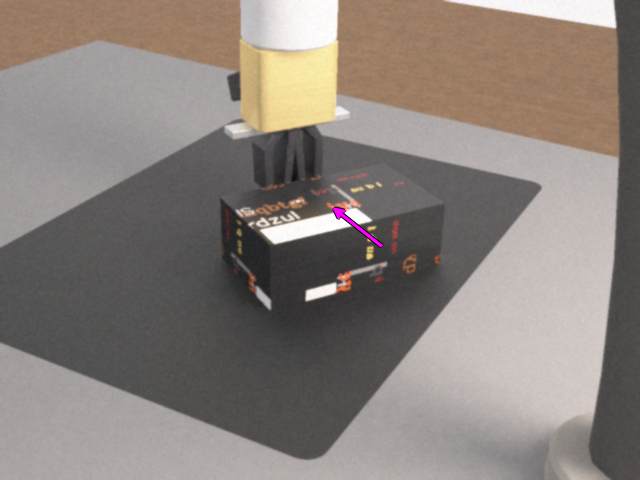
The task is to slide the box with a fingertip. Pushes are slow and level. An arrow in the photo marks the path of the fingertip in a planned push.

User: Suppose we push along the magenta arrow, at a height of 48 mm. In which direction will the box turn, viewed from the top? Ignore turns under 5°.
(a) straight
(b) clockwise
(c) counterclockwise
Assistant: a
